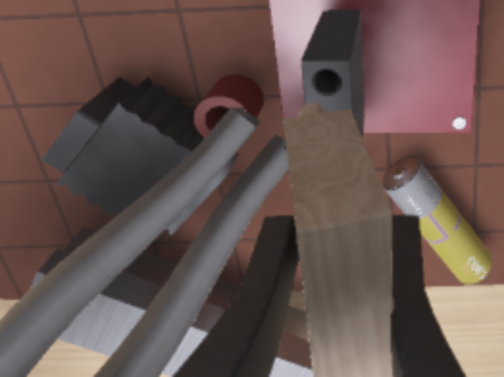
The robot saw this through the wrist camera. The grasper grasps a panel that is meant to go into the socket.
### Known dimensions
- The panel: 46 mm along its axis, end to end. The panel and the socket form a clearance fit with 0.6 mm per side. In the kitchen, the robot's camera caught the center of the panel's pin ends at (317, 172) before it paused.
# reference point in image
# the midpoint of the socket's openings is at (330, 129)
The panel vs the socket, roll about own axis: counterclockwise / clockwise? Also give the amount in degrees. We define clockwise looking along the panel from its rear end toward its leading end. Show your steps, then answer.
Across its leading end, its midline runs from (304, 174) to (330, 169)
Matched to the socket, that would run from (304, 174) to (330, 169)
So it's rolled about 0°
Answer: 0 degrees

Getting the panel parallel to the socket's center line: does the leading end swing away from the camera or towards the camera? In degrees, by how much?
towards, 5 degrees

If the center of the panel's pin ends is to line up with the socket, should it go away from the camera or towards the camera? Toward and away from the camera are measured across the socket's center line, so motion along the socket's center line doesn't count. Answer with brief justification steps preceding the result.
Leading end at (317, 172), socket at (330, 129)
Gap along the axis ≈ 26.7 mm
Pushed straight in, it lands at (330, 115)
Its miss has a component of 14.1 px towards the camera
Scale that way ≈ 2.88 px/mm
Offset = 14.1 / 2.88 = 4.9 mm
Answer: away

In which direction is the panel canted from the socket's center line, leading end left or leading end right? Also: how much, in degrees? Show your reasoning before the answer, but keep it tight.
Leading end at (317, 172)
30 mm back along its center line: (337, 266)
If it were straight, that would be at (292, 274)
The difference has a component of 41.3 px right
At about 5.42 px/mm, that's 41.3 / 5.42 = 7.6 mm
Its rear end leans asin(7.6 / 30) = 15° that way, so its leading end points left
Answer: left, 15 degrees

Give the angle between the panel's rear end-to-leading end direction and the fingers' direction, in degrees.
16 degrees

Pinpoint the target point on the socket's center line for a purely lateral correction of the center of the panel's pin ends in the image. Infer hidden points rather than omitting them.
(317, 188)
